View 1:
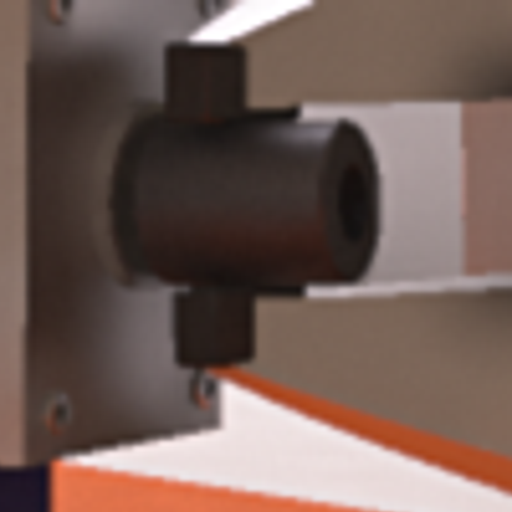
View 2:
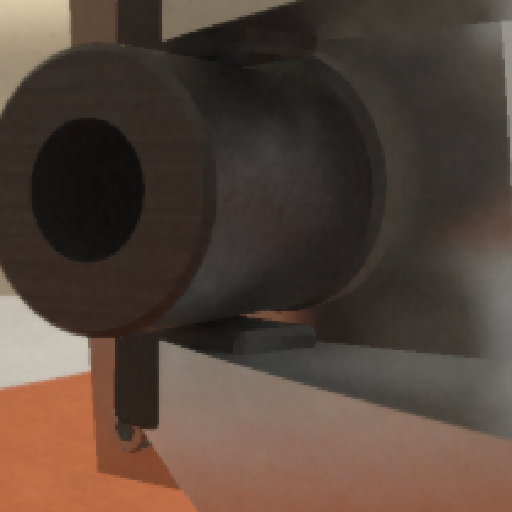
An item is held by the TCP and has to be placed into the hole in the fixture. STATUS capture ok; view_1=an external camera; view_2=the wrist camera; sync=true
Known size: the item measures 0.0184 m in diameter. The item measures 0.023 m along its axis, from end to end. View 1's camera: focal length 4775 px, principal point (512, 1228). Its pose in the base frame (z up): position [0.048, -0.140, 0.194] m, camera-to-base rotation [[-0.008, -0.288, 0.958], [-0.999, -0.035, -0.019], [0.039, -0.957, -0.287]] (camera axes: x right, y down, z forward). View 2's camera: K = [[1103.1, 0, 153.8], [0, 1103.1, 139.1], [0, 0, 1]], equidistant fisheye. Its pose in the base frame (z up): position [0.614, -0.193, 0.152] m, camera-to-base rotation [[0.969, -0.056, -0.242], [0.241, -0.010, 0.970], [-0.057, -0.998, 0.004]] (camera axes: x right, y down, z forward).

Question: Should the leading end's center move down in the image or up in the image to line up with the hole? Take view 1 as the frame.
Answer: up

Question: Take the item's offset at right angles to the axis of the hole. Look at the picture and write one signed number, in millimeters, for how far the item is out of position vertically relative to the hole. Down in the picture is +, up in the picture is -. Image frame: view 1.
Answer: +0.7 mm

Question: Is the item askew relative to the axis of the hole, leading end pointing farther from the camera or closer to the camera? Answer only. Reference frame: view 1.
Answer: closer

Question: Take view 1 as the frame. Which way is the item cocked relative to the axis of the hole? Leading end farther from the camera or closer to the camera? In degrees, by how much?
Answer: 6 degrees closer

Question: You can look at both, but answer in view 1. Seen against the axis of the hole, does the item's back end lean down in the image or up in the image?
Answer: up

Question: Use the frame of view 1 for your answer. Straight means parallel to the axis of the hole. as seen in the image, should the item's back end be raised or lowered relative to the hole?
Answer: it should be lowered.
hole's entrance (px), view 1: (157, 196)
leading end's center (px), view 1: (169, 204)
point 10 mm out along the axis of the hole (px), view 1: (233, 203)
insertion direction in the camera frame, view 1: [-0.89, -0.16, 0.43]
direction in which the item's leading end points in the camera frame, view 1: [-0.94, -0.07, 0.34]
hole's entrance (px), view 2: (270, 180)
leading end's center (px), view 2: (265, 191)
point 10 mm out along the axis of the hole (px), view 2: (190, 188)
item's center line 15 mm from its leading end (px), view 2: (155, 190)
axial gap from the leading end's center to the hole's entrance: 0.0014 m
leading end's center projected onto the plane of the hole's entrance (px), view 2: (275, 189)
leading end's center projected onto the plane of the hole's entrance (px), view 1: (159, 203)

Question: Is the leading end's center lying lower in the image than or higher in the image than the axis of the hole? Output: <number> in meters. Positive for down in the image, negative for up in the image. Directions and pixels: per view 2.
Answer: 0.0008

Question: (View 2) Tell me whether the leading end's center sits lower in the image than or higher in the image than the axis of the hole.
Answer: lower
